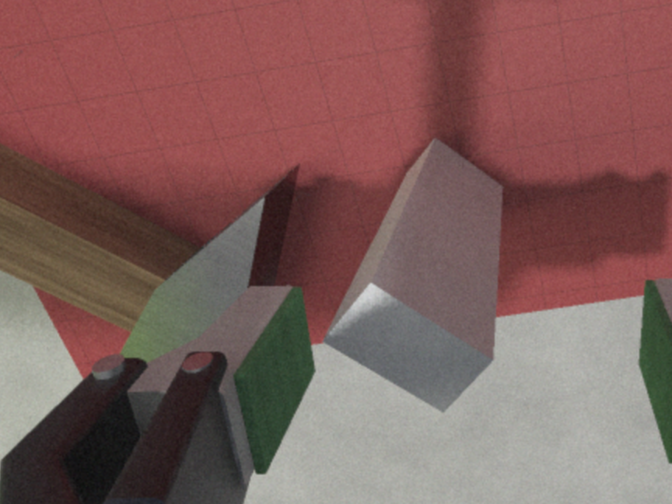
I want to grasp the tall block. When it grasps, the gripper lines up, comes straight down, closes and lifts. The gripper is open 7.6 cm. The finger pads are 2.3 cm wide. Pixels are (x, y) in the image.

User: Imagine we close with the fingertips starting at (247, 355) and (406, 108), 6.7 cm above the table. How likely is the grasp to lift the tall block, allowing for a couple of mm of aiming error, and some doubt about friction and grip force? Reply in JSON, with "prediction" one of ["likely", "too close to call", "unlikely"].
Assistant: {"prediction": "too close to call"}
